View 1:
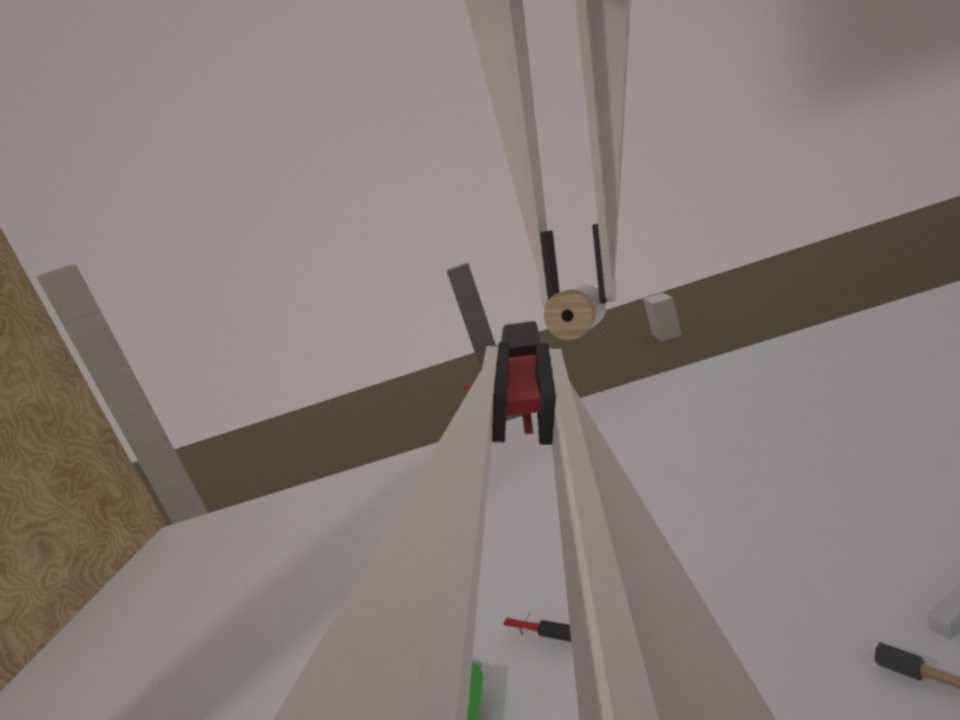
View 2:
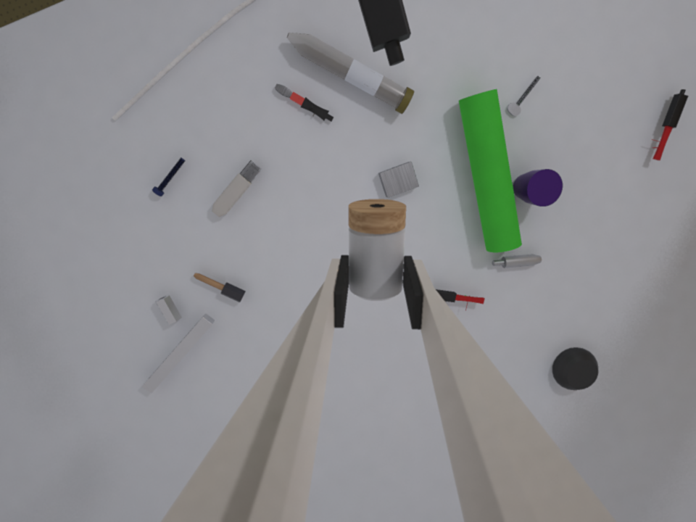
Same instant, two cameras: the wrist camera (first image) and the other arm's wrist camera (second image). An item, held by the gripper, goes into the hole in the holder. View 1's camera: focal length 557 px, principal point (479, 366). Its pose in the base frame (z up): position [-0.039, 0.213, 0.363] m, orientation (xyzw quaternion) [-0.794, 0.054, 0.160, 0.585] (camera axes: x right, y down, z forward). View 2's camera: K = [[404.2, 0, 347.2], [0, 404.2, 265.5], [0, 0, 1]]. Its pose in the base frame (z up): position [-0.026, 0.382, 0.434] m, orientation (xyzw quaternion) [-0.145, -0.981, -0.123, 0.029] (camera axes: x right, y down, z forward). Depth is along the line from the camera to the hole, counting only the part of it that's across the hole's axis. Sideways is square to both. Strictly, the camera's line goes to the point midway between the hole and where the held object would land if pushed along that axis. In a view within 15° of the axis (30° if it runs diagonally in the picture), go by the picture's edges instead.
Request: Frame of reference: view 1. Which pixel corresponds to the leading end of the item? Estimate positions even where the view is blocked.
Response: (520, 332)

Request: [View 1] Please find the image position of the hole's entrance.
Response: (567, 315)

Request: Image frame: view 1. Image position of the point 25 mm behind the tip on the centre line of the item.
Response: (521, 353)

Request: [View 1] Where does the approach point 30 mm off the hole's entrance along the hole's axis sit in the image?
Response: (541, 329)

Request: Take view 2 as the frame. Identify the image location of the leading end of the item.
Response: (397, 63)

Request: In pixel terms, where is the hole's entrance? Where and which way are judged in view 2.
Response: (377, 205)

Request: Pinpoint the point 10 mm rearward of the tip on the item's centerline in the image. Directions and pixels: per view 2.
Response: (385, 19)

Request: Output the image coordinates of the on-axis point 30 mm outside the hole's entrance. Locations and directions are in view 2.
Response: (379, 90)

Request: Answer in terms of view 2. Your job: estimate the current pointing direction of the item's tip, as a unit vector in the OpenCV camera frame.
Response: [0.32, 0.90, 0.28]

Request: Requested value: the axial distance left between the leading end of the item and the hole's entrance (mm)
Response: 36.2 mm

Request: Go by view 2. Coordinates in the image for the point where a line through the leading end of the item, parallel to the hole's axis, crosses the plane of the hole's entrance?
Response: (391, 206)

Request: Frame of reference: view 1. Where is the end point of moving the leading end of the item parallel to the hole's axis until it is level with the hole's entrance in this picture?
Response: (555, 314)

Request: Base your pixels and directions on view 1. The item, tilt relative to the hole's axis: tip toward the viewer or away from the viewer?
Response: Away

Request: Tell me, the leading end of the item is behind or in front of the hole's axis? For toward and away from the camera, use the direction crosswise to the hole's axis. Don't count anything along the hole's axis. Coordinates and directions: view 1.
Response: Behind

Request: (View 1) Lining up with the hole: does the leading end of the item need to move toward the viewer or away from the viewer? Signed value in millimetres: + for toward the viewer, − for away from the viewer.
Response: +3.6

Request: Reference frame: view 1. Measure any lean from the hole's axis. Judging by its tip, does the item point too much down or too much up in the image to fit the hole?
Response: up

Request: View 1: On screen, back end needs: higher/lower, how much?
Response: Higher, 11°

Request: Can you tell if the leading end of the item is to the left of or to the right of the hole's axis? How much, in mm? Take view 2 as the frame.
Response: Right, 4.1 mm

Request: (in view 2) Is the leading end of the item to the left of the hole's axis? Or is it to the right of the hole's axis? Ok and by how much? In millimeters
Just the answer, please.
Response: Right, 4.1 mm

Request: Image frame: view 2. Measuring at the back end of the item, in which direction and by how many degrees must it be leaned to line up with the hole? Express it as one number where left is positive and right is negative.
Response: -19°

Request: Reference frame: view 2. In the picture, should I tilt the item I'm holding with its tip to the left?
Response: Yes
